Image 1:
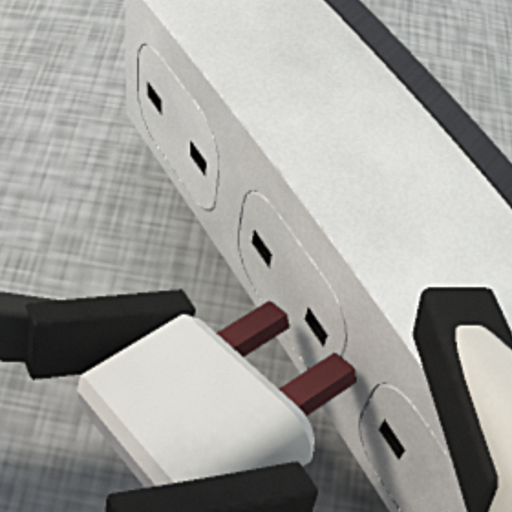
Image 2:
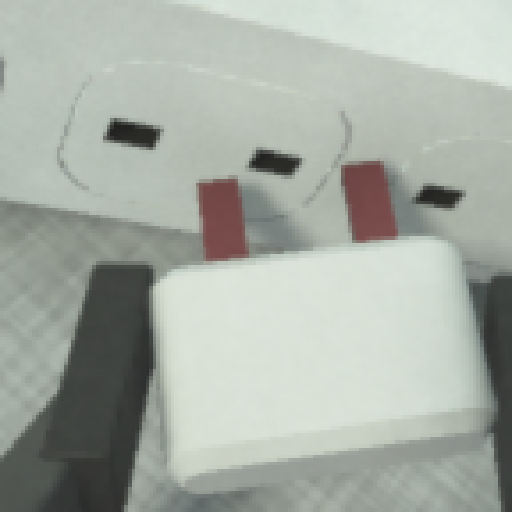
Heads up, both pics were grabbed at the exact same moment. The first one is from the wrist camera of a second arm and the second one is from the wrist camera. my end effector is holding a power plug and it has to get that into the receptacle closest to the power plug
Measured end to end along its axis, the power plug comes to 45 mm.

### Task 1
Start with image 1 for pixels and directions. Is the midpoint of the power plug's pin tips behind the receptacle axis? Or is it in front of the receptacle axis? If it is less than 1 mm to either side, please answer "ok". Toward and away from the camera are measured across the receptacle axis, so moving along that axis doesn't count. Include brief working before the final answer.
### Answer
Image 1: tip at (312, 338), receptacle at (288, 286)
Image 2: tip at (290, 176), receptacle at (205, 149)
Let g be the gap along the axis, d the offset away from image 1's camera, and s the offset downward in image 1
s ≈ 11.9 mm
In image 1 it looks -0.3 mm out along the axis: 0.92 g + 0.38 d - 0.01 s = -0.3
In image 2 it looks 12.6 mm across the axis (right is positive): -0.68 d + 0.74 s = 12.6
Solving: g = 2.1 mm, d = -5.6 mm
=> in front
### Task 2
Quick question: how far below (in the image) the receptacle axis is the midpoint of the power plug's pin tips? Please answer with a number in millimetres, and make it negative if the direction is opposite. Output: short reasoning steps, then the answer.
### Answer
Tip at (312, 338), receptacle at (288, 286)
Gap along the axis ≈ 2.2 mm
Pushed straight in, it lands at (321, 334)
Its miss has a component of 57.1 px toward the bottom of the picture
Scale that way ≈ 4.8 px/mm
Offset = 57.1 / 4.8 = 11.9 mm
=> 11.9
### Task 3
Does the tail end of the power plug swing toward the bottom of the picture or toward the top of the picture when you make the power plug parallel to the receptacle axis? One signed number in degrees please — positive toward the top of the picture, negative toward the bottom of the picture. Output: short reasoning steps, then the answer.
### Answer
Tip at (312, 338)
30 mm back along its center line: (192, 416)
If it were straight, that would be at (183, 399)
The difference has a component of 18.3 px toward the bottom of the picture
At about 5.13 px/mm, that's 18.3 / 5.13 = 3.6 mm
Its tail end leans asin(3.6 / 30) = 7° that way, so its tip points toward the top of the picture
=> 7
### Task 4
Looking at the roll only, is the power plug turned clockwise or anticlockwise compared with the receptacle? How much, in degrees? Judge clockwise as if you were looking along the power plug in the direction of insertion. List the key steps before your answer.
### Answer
Across its tip, its midline runs from (272, 306) to (357, 374)
Matched to the receptacle, that would run from (271, 289) to (356, 390)
So it's rolled about 23° anticlockwise
=> anticlockwise, 23°
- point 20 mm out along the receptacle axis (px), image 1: (205, 324)
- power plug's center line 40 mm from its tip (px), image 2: (330, 425)
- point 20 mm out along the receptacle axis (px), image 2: (208, 262)
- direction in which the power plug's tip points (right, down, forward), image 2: [-0.17, -0.86, 0.48]
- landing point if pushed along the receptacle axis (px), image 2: (289, 164)
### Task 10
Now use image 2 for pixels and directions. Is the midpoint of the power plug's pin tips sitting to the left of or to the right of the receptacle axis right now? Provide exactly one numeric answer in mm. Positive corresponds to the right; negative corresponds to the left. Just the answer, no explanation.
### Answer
12.4
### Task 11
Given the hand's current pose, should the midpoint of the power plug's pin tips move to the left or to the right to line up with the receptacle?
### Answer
left
